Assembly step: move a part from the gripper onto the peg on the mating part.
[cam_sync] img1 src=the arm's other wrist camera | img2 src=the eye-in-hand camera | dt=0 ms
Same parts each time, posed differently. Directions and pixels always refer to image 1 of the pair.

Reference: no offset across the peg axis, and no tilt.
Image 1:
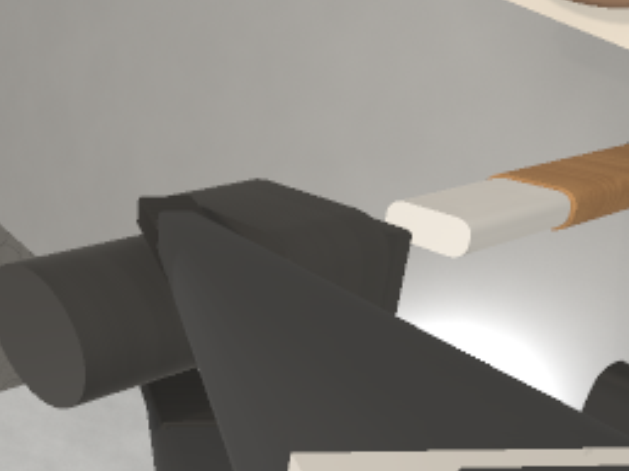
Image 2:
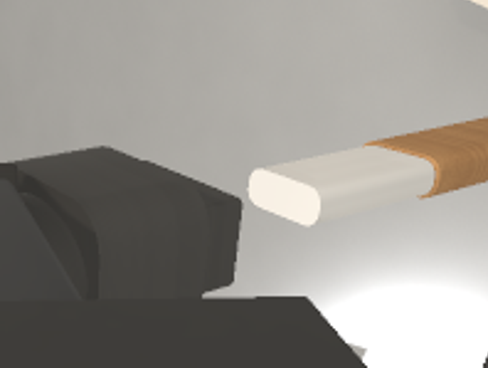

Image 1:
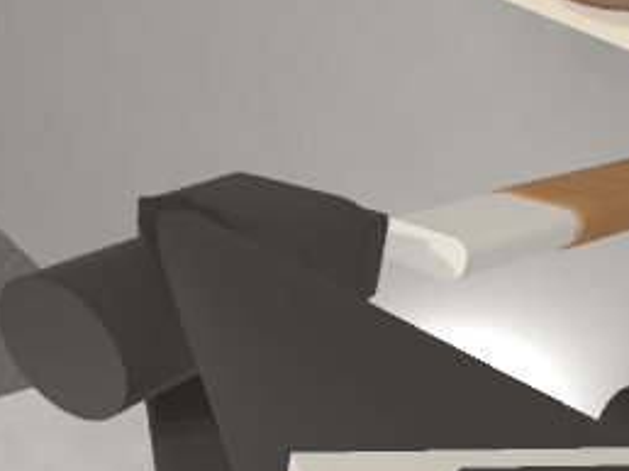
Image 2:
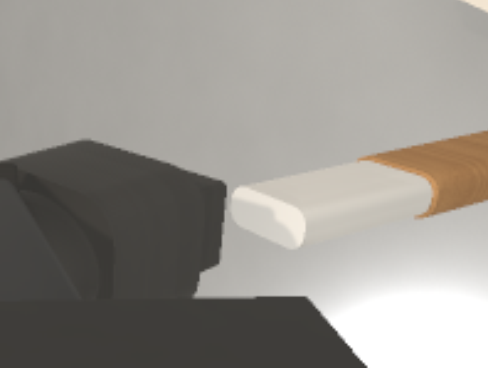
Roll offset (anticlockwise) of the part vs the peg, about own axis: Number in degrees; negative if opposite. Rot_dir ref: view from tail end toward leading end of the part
0
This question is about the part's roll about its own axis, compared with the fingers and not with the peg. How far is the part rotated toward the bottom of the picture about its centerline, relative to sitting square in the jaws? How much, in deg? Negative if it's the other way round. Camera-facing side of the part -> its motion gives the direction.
0
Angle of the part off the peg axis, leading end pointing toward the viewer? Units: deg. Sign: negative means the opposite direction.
-8
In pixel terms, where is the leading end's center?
x=316, y=237
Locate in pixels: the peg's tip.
x=419, y=248
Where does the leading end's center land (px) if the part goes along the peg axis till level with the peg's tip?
x=363, y=226

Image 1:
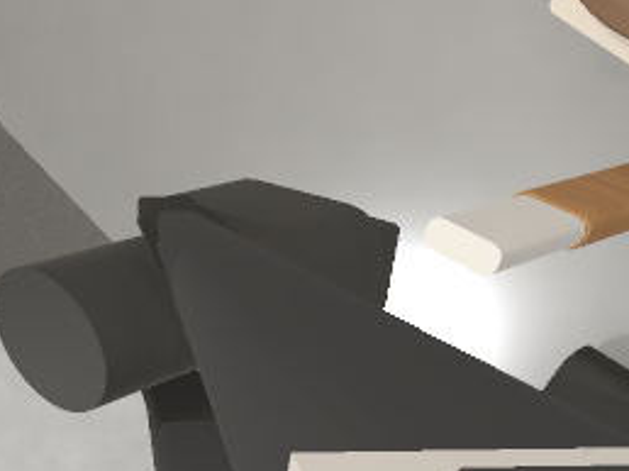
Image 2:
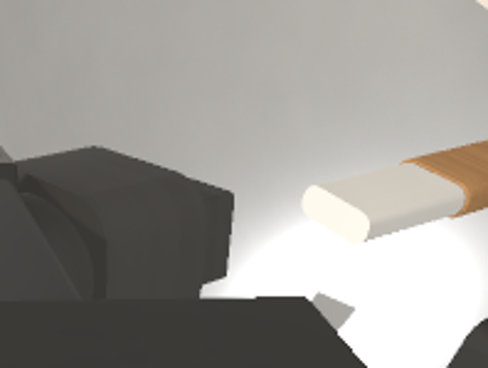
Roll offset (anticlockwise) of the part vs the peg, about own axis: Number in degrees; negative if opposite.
12
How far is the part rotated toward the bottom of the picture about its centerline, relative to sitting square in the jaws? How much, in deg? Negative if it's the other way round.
-1
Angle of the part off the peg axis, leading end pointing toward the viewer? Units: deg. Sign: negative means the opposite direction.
-4
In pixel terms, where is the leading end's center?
x=328, y=247
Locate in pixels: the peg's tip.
x=461, y=246
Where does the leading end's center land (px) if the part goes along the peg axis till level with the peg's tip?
x=483, y=205

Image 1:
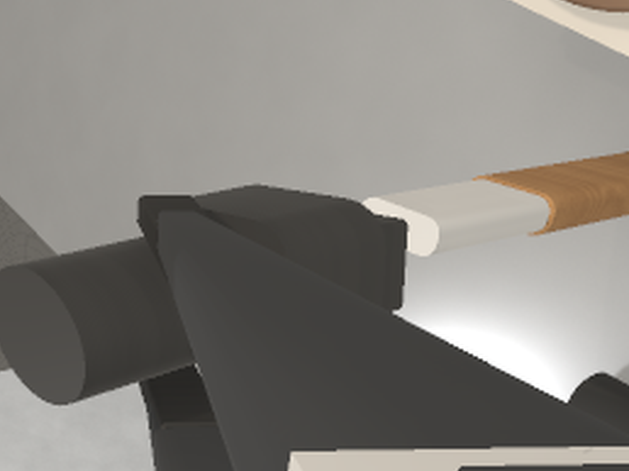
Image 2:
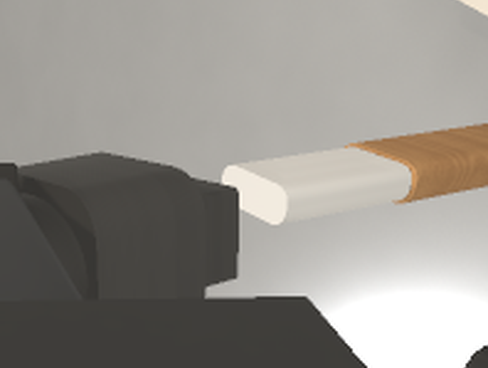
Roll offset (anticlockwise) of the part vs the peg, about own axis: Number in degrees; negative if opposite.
10
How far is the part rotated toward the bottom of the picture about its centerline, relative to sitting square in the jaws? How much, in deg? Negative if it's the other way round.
-8
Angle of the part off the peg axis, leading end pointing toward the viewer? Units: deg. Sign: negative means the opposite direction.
-2
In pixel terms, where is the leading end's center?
x=341, y=251
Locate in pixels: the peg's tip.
x=396, y=225
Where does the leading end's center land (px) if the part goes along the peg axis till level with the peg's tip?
x=409, y=237

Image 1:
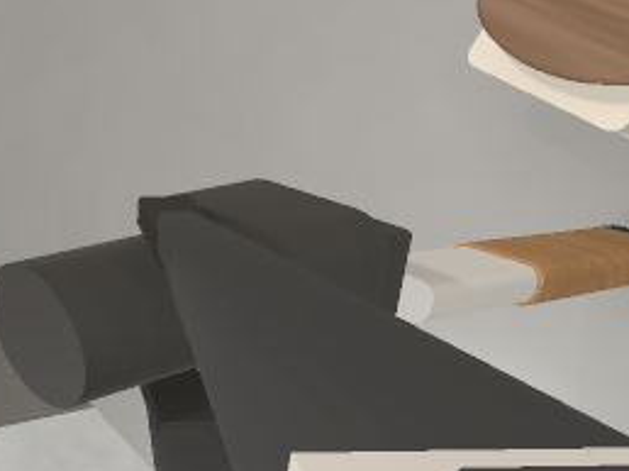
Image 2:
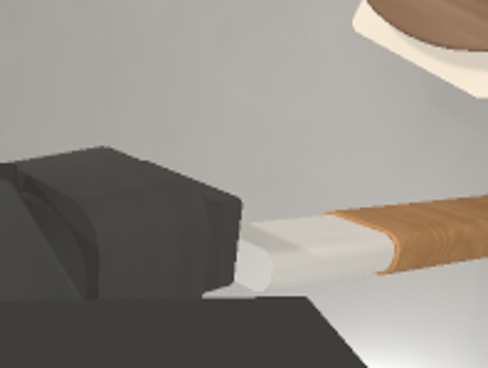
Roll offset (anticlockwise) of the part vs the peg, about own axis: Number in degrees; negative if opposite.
-1
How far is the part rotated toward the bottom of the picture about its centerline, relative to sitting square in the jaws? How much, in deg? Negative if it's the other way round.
0
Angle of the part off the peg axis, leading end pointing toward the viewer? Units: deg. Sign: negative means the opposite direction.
3
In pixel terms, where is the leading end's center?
x=341, y=251
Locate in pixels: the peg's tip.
x=386, y=289
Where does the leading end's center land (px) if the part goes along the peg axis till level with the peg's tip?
x=368, y=248
